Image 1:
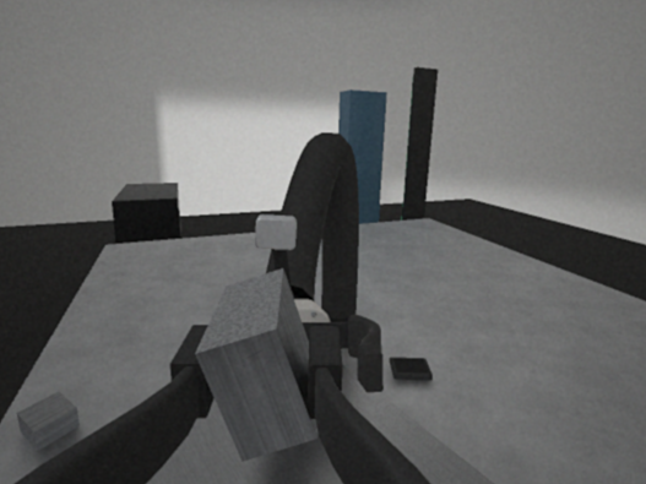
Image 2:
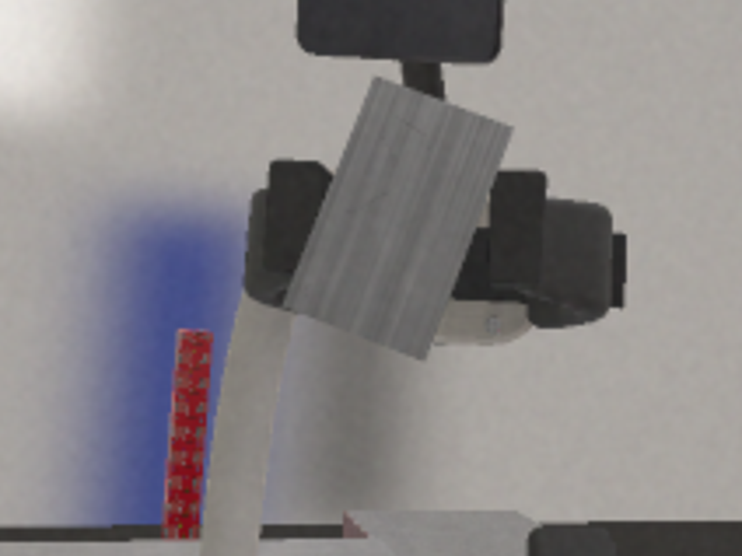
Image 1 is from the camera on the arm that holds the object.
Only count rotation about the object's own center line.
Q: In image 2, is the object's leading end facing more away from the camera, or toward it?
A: Toward

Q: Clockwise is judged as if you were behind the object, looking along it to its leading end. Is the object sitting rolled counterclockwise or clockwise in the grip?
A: Counterclockwise
